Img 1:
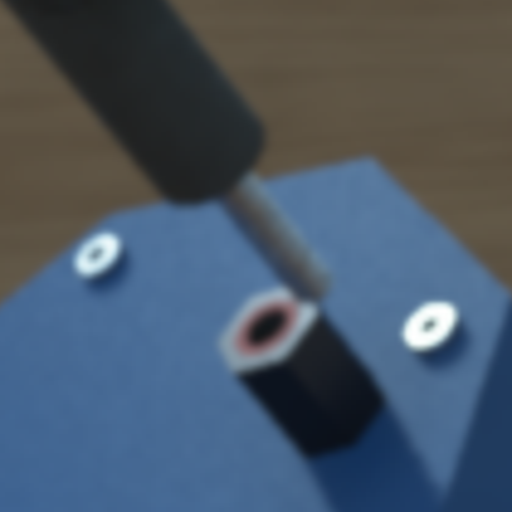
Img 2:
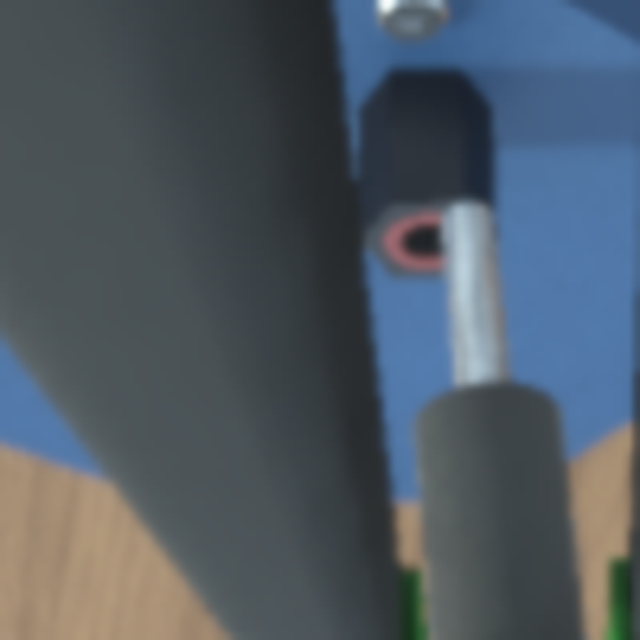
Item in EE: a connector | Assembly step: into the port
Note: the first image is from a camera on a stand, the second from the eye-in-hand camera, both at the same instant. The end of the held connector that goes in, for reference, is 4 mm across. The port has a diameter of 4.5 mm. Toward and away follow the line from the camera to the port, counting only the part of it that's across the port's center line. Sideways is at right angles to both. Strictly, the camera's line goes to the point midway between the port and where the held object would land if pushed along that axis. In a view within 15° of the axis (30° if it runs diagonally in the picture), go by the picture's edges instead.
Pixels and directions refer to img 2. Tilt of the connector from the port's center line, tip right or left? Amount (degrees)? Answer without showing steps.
left, 3°

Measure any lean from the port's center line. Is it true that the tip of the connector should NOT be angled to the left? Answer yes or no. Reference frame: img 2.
yes

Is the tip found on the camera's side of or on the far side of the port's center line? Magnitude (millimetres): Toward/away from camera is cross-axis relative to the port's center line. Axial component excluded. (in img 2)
camera's side, 5.6 mm
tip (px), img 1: (317, 292)
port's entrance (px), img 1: (266, 327)
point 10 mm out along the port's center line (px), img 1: (207, 253)
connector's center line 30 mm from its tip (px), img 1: (137, 65)
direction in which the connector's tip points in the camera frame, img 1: [0.48, 0.61, 0.63]
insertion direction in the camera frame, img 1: [0.50, 0.64, 0.59]
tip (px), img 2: (467, 213)
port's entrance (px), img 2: (428, 241)
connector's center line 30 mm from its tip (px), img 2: (502, 572)
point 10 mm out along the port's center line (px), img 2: (431, 352)
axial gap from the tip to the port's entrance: 1.8 mm
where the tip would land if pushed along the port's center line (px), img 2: (466, 193)
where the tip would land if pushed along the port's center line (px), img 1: (327, 305)
